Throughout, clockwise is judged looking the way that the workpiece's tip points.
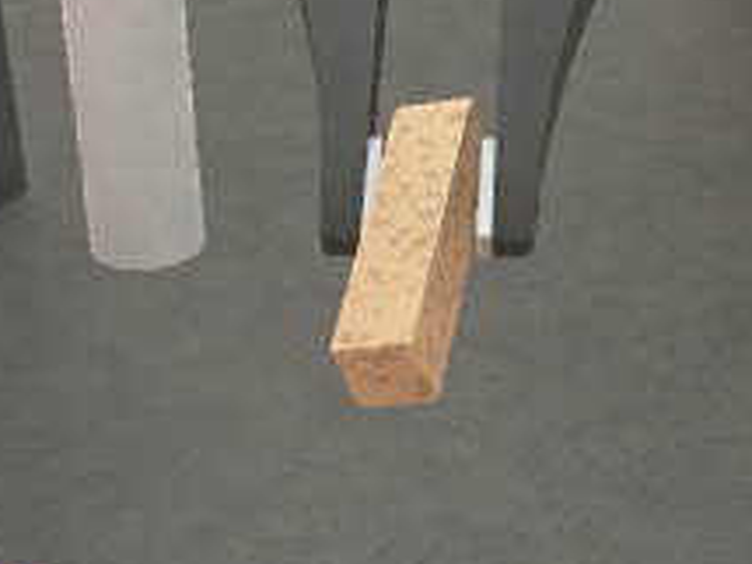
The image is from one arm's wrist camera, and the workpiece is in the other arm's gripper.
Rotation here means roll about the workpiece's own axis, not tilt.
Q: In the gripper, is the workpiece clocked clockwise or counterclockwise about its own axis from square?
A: Clockwise
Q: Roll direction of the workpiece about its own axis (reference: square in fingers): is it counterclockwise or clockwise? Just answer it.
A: Clockwise
